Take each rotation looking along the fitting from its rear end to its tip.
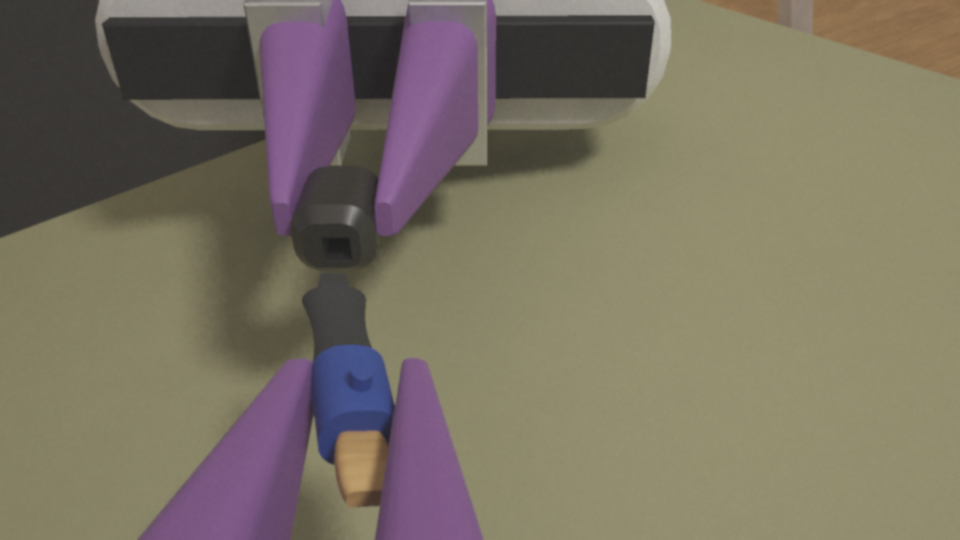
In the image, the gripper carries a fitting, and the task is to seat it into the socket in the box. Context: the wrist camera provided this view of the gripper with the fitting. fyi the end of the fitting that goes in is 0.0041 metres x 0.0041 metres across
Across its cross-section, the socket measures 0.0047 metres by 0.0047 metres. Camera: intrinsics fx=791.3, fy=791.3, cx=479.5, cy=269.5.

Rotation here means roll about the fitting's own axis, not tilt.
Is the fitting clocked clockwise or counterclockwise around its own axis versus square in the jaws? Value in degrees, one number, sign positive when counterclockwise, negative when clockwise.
-13
